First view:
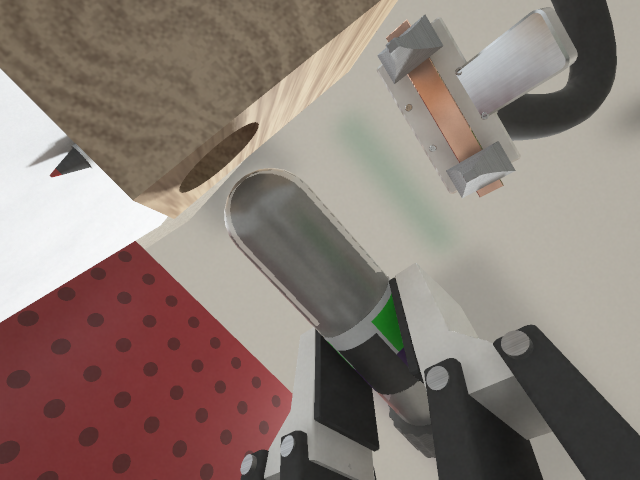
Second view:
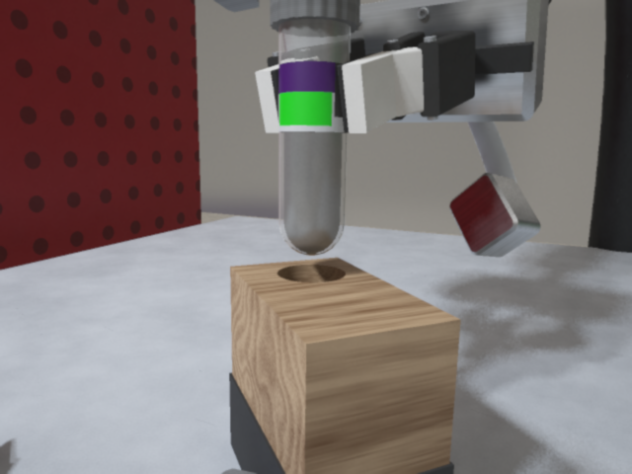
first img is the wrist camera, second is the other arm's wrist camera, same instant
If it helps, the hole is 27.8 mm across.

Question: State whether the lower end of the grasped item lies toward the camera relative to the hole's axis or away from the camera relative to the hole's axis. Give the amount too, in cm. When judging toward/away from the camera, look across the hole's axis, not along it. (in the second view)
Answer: 0.00 cm
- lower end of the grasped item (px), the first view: x=240, y=180
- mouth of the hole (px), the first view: x=220, y=158
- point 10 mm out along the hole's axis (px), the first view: x=246, y=186
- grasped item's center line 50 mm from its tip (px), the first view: x=357, y=308
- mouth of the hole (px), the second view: x=311, y=273
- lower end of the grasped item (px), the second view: x=311, y=254
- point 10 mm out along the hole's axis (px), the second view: x=311, y=248
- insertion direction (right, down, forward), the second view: [-0.02, 0.98, 0.19]
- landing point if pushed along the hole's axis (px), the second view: x=311, y=273
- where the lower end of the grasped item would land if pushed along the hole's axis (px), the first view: x=220, y=158
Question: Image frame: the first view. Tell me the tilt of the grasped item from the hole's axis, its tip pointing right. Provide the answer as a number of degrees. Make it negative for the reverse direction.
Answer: 0
